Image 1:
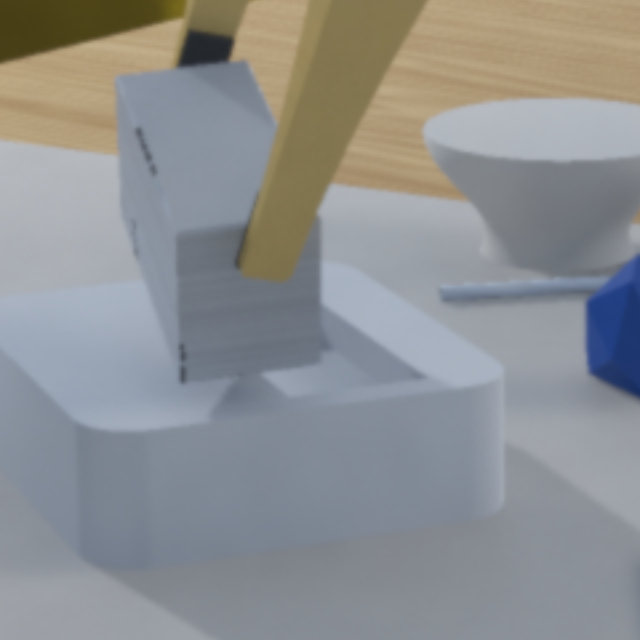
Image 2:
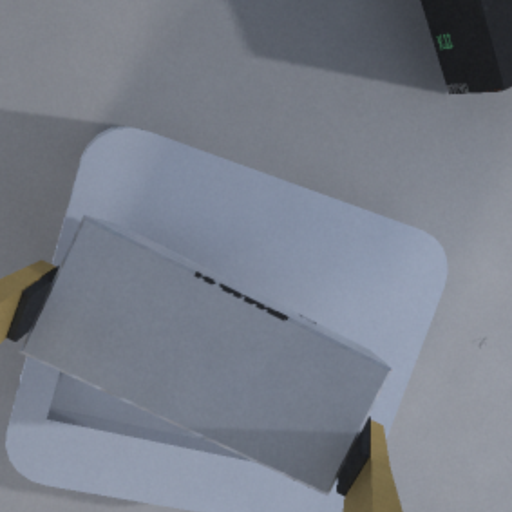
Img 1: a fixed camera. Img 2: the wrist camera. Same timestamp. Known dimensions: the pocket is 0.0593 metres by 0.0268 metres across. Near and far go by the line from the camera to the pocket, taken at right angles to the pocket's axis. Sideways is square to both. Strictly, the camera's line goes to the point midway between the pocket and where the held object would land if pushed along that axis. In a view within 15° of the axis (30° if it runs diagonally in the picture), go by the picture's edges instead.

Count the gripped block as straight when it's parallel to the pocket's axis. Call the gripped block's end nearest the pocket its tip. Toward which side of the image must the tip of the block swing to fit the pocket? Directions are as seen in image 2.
Left
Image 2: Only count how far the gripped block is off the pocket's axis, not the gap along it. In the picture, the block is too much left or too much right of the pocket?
Too much right
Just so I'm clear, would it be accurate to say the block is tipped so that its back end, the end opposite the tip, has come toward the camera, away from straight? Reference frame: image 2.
Yes
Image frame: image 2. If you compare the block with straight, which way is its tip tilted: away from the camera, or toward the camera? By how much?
Away from the camera, 15 degrees
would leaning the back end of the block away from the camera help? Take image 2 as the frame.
yes
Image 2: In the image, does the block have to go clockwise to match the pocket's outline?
No.
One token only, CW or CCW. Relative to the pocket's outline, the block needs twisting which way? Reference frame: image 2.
CCW
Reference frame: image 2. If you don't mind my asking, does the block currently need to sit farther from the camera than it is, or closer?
farther
